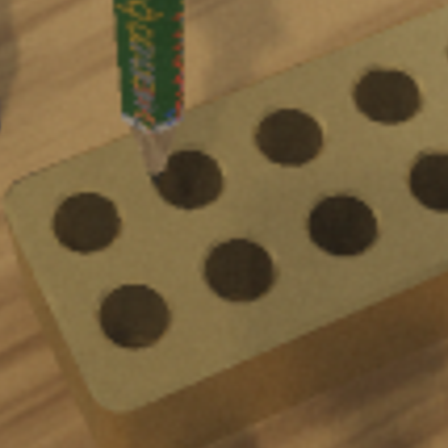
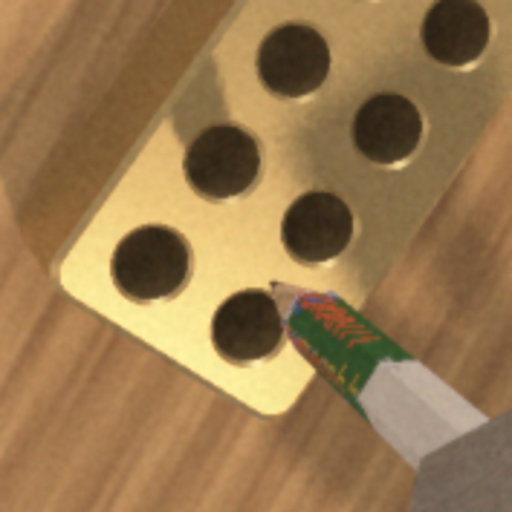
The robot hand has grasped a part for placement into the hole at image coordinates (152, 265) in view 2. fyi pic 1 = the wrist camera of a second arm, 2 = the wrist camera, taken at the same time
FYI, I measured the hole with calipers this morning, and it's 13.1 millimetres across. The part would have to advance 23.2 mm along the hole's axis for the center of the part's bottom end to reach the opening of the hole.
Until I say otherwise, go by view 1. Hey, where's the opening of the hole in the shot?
[86, 219]
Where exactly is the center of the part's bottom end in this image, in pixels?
[156, 182]
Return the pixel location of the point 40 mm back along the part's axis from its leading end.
[150, 40]
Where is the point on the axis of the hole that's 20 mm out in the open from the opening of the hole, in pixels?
[77, 164]
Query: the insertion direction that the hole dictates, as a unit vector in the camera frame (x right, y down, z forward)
[0.04, 0.40, 0.91]
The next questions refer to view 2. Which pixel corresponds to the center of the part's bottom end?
[272, 283]
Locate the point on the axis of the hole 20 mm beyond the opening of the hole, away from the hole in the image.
[178, 294]
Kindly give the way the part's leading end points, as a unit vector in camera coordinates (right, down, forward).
[-0.34, -0.18, 0.92]
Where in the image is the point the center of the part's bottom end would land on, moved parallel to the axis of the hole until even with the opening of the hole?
[236, 250]
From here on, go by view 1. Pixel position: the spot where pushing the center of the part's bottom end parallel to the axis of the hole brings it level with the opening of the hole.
[158, 245]
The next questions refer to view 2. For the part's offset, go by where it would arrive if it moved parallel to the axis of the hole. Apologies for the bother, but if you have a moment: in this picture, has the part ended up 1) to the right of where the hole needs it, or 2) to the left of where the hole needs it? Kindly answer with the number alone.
1
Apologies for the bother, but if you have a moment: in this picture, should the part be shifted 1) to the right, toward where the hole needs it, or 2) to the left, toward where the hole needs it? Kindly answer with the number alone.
2
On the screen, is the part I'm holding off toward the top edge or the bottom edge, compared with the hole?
top
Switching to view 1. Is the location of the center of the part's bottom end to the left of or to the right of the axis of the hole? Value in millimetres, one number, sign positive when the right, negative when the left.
13.2
